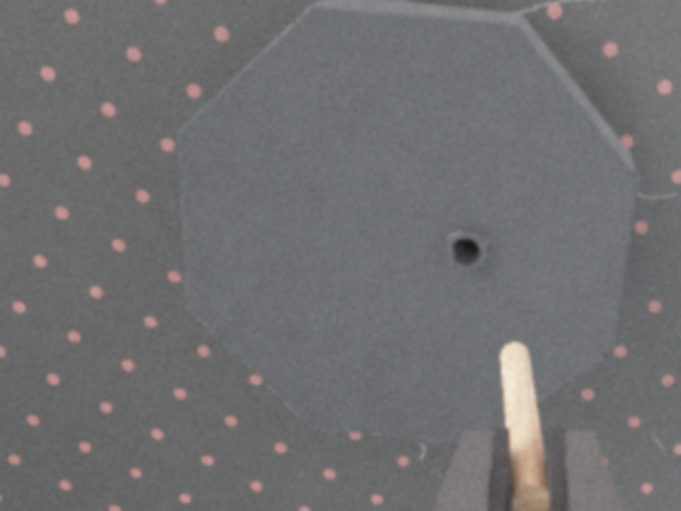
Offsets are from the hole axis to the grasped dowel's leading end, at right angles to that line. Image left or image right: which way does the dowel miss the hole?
Image right

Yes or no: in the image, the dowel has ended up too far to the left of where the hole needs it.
No

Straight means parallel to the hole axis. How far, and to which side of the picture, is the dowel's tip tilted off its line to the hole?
4° to the left

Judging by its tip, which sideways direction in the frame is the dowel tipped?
Left

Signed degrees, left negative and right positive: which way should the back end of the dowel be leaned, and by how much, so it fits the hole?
-4°

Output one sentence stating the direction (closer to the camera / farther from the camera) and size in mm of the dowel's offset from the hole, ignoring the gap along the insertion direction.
The dowel is 12 mm farther from the camera.

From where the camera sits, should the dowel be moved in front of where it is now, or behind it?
in front

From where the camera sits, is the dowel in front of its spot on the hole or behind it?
behind

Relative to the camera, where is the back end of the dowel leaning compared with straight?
Toward the camera
